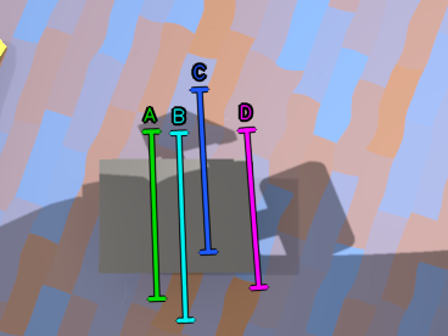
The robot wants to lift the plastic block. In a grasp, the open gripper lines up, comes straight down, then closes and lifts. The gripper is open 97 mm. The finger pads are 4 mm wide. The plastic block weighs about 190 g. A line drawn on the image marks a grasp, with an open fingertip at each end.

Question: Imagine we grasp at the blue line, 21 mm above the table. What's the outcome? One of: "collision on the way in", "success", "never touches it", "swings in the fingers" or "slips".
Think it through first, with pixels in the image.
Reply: Open fingertips: (199, 89) and (208, 252)
Way in: a finger hits the plastic block at (206, 253).
Answer: collision on the way in
